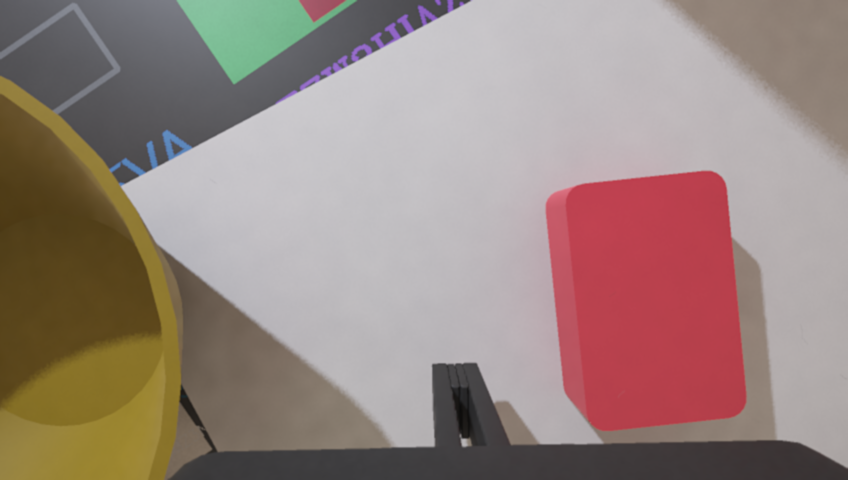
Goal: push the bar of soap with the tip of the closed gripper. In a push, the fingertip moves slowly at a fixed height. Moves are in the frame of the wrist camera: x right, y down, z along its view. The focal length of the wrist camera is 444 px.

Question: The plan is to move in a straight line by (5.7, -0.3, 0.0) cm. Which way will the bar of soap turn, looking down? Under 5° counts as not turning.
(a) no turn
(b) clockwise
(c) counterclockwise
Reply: c

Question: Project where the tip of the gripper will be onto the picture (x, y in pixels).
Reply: (622, 377)

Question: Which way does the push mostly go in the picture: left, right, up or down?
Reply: right

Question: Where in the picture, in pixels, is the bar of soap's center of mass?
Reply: (638, 296)
